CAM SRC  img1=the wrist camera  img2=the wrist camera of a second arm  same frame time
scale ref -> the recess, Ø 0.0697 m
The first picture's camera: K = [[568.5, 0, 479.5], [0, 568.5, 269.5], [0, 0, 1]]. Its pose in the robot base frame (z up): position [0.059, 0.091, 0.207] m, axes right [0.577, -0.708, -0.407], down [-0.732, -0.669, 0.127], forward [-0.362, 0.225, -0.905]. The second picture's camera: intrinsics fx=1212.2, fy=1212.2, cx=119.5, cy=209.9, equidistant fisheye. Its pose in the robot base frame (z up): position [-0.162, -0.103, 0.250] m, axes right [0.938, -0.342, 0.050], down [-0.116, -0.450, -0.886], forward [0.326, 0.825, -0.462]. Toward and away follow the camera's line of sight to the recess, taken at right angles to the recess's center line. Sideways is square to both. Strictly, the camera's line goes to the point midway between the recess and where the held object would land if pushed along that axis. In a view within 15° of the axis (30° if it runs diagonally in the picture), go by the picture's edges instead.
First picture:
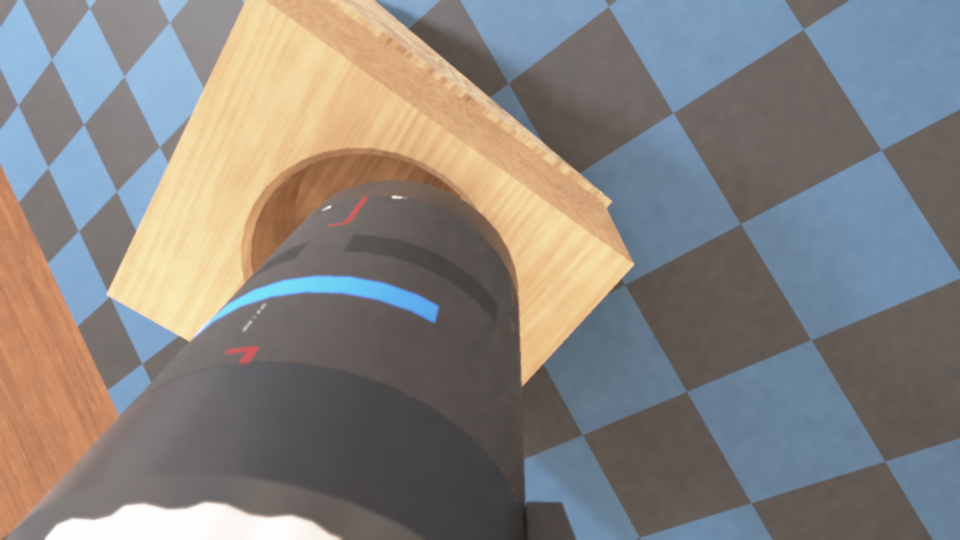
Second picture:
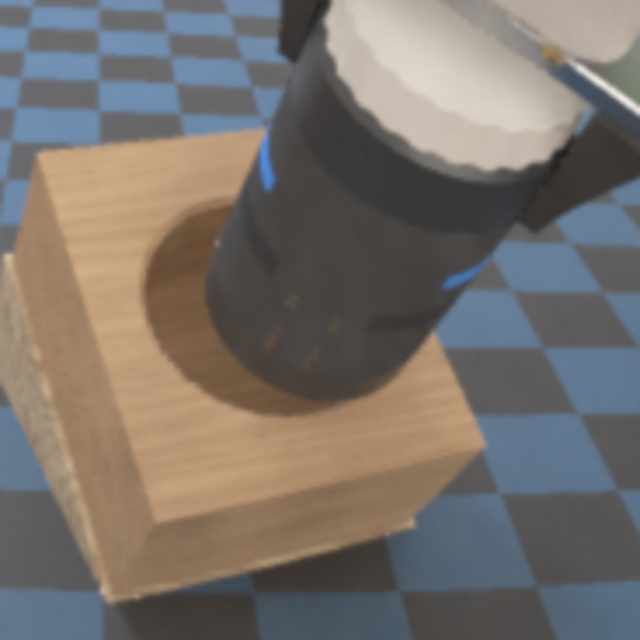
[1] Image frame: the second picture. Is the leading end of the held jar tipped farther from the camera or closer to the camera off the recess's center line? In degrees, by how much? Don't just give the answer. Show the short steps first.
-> If it were straight, the held jar would be seen about 38° from end-on
It's seen about 38° from end-on
Its rear end leans 38 - 38 = 0°
=> 0°

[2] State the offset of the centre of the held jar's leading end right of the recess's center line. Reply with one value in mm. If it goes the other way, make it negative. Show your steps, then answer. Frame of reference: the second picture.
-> Leading end at (311, 305), recess at (268, 301)
Gap along the axis ≈ 8.7 mm
Pushed straight in, it lands at (301, 322)
Its miss has a component of 38.9 px right
Scale that way ≈ 3.59 px/mm
Offset = 38.9 / 3.59 = 10.8 mm
=> 10.8

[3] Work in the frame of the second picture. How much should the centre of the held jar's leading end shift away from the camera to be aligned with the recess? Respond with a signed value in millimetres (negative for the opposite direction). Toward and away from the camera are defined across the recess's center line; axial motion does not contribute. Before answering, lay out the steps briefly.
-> The second picture: leading end at (311, 305), recess at (268, 301)
The first picture: leading end at (403, 289), recess at (370, 278)
Let g be the gap along the axis, d the offset away from the second picture's camera, and s the offset to the right in the second picture
s ≈ 10.8 mm
In the second picture it looks 4.7 mm out along the axis: 0.61 g + 0.79 d - 0.02 s = 4.7
In the first picture it looks -1.3 mm out along the axis: 0.48 g - 0.7 d - 0.53 s = -1.3
Solving: g = 8.6 mm, d = -0.4 mm
=> 0.4
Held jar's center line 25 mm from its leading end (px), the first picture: (384, 339)
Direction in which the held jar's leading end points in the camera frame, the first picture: [0.05, -0.43, 0.90]
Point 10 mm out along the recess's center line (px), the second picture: (278, 282)
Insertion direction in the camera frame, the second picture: [-0.20, 0.59, 0.78]
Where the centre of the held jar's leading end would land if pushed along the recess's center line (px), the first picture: (408, 275)
